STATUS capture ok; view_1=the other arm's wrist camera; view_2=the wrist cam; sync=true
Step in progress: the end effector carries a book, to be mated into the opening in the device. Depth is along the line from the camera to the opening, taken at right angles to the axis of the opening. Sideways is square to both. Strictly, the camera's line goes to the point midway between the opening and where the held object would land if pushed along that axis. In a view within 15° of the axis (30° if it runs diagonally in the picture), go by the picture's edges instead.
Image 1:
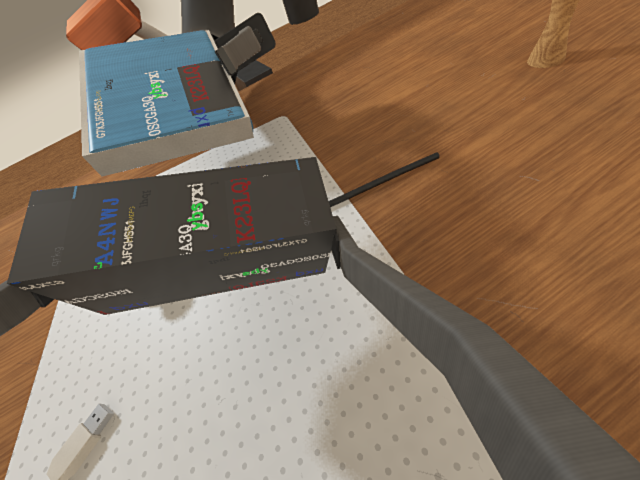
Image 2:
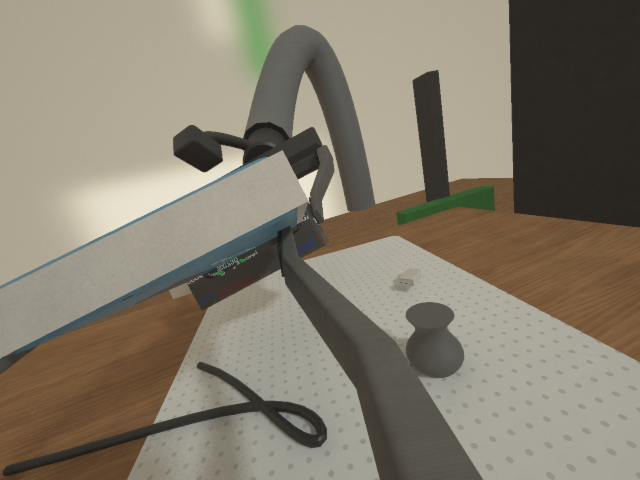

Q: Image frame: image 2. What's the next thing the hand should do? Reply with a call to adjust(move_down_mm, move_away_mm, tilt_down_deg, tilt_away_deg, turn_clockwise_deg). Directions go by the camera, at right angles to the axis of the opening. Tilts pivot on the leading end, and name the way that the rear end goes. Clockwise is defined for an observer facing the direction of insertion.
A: adjust(1.6, 6.5, 0, 11, -1)
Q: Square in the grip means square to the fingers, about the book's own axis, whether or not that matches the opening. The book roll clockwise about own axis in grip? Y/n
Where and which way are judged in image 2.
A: No
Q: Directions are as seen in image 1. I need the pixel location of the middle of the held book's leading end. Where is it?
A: (178, 145)
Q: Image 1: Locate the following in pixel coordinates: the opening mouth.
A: (193, 200)
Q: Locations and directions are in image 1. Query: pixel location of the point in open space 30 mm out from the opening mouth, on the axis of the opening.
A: (191, 151)
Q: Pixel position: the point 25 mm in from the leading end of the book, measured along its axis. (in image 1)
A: (170, 116)
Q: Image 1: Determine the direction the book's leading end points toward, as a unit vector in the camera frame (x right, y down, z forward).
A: [0.40, 0.81, -0.44]
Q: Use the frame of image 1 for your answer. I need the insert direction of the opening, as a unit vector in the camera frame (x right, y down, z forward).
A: [0.22, 0.88, -0.42]
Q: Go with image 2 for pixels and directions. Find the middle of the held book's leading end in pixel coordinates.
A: (234, 242)
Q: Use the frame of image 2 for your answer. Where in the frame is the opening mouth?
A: (247, 243)
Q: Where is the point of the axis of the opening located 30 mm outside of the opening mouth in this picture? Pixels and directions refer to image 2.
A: (229, 246)
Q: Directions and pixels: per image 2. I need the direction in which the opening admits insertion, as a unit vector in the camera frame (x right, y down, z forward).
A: [0.11, -0.05, 0.99]
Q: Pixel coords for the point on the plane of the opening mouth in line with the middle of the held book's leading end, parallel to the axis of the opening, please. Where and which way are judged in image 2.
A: (255, 239)
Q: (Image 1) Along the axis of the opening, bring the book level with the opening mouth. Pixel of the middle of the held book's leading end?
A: (178, 203)
